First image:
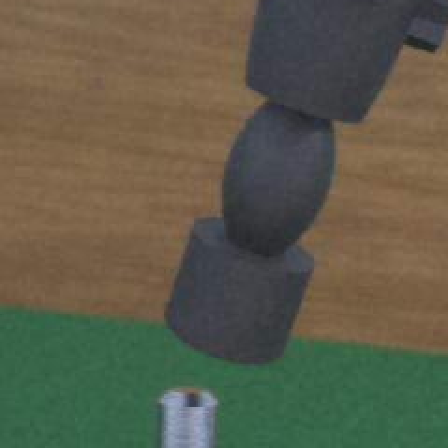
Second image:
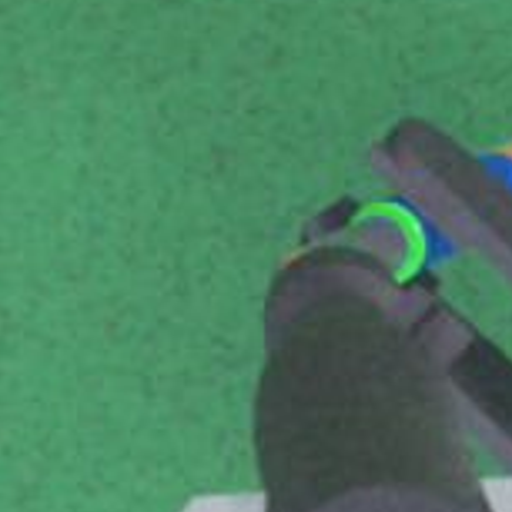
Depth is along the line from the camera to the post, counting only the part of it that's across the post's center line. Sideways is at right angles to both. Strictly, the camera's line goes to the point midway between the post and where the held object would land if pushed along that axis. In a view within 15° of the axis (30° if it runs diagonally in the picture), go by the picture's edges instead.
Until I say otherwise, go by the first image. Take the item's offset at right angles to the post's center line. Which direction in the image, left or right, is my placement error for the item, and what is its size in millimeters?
Right, 3.3 mm
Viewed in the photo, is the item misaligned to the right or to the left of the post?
Right
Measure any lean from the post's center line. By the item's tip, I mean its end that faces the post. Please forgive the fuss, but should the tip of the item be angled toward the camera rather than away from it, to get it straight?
Yes
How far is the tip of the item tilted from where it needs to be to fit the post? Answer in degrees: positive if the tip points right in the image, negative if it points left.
-15°
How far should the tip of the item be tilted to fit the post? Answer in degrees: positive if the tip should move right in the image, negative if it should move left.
+15°
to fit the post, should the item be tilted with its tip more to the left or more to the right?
right
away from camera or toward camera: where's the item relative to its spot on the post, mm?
toward camera, 5.9 mm
